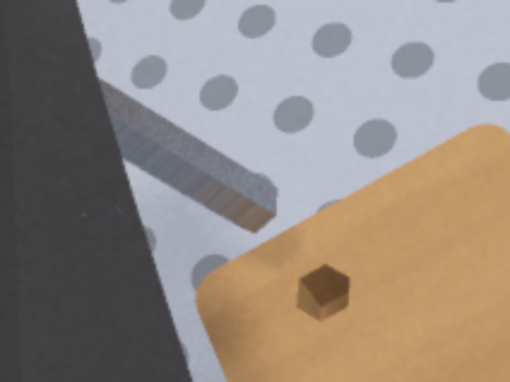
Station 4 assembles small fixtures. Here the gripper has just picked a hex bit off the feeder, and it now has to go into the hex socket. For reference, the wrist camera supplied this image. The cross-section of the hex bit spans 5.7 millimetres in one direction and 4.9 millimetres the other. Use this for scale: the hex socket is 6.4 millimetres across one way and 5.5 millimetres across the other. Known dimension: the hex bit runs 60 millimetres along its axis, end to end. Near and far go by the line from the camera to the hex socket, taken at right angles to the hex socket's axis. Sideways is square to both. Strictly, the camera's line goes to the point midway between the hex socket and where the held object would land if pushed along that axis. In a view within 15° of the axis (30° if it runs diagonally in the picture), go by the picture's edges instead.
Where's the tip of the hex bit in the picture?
(258, 207)
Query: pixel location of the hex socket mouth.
(323, 292)
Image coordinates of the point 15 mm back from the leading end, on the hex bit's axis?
(157, 147)
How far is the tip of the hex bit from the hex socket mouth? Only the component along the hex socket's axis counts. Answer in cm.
1.82 cm
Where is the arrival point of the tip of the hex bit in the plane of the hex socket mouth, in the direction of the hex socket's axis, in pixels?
(323, 292)
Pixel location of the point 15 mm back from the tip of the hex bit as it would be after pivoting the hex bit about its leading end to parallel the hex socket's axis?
(197, 127)
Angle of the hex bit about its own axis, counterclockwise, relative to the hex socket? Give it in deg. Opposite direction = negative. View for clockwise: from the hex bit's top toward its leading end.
2
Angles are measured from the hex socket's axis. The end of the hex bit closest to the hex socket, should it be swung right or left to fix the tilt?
It should be swung left.
